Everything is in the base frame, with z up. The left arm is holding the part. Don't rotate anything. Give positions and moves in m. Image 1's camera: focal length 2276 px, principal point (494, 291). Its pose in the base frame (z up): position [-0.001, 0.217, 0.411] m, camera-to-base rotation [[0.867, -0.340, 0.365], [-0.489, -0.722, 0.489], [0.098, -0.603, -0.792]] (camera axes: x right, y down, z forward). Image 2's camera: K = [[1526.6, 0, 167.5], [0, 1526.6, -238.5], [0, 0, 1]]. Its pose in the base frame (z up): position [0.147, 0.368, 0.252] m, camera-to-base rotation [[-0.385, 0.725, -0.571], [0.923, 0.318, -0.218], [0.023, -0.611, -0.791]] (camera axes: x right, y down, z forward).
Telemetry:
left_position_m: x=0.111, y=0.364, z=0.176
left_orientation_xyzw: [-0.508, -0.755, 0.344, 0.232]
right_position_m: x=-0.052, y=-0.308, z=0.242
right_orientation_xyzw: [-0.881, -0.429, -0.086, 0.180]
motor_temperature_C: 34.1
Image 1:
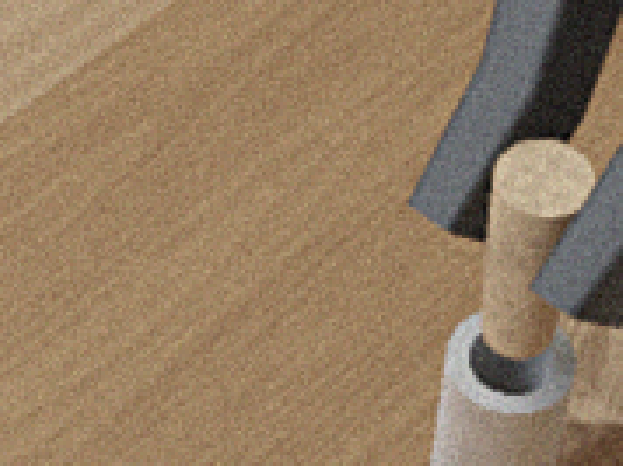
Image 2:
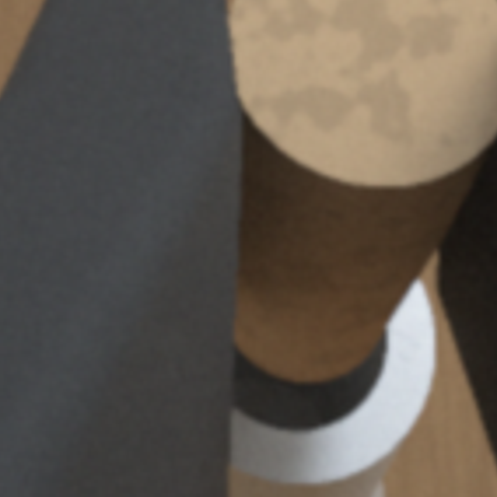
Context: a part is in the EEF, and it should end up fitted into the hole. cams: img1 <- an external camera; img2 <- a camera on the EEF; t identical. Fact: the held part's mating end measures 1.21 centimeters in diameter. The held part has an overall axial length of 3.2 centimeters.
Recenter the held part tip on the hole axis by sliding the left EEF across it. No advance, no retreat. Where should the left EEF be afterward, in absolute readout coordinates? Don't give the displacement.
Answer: x=0.111, y=0.364, z=0.176
